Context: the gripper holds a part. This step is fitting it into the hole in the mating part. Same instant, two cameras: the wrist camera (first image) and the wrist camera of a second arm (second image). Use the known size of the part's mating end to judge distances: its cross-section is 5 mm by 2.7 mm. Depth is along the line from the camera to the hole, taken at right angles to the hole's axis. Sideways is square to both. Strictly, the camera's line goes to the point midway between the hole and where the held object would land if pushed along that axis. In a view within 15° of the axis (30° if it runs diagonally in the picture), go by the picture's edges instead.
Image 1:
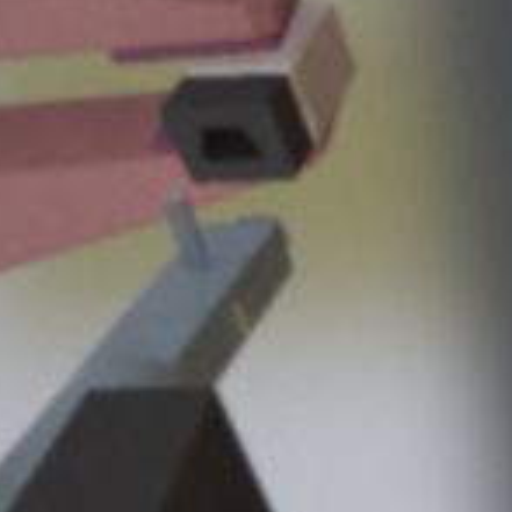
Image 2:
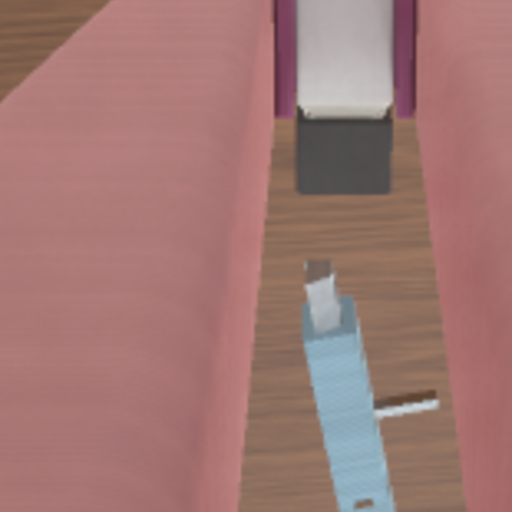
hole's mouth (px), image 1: (228, 144)
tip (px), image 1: (261, 228)
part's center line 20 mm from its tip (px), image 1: (194, 316)
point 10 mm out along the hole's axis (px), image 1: (193, 198)
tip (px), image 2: (318, 269)
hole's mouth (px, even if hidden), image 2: (343, 173)
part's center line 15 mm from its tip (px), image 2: (346, 404)
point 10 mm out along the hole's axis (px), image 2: (343, 278)
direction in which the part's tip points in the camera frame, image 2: [-0.18, -0.93, -0.32]
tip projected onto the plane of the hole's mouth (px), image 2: (318, 151)
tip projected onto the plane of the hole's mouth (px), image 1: (298, 164)
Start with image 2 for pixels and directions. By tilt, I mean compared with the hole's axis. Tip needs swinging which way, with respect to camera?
Away from the camera.
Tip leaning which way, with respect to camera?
Toward the camera.
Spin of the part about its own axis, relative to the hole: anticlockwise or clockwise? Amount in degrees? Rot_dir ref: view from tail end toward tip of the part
1 degree clockwise
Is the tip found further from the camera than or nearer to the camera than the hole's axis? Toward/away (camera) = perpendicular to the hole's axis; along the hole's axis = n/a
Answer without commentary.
further
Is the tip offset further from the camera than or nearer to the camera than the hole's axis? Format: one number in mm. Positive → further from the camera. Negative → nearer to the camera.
5.8
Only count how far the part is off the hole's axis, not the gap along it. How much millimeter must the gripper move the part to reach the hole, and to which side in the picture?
2.3 mm to the right
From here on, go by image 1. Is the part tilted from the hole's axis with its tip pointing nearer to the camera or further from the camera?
further
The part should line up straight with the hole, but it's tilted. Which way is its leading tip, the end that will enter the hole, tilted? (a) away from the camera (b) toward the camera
a
